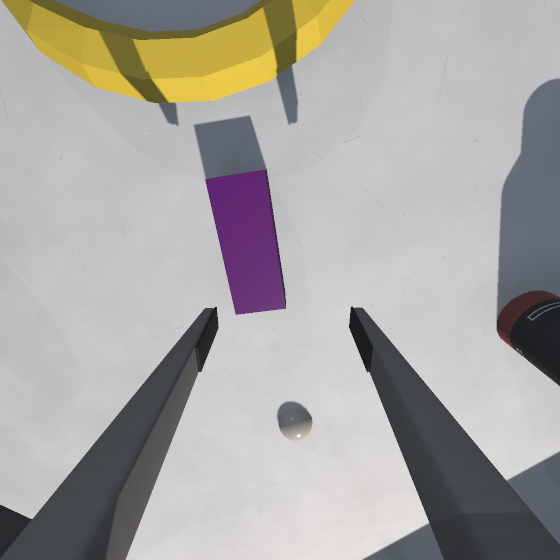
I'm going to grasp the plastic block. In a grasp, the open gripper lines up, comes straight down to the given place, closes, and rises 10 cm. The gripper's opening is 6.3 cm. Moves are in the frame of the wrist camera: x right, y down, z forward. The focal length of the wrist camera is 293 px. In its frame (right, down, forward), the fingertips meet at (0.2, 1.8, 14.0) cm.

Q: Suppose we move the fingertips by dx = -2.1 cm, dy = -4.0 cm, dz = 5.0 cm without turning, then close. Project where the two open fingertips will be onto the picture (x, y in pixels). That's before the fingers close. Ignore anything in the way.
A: (201, 245) and (298, 244)

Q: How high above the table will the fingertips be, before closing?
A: 1.3 cm

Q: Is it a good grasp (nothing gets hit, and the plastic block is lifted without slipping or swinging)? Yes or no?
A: Yes

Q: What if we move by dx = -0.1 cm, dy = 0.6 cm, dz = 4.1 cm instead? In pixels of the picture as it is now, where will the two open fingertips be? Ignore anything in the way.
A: (230, 318) and (332, 317)

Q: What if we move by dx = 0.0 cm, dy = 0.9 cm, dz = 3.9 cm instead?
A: (231, 324) and (334, 324)

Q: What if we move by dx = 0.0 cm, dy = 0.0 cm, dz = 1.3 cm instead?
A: (223, 313) and (343, 313)

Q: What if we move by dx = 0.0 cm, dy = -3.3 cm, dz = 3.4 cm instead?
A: (229, 254) and (336, 254)
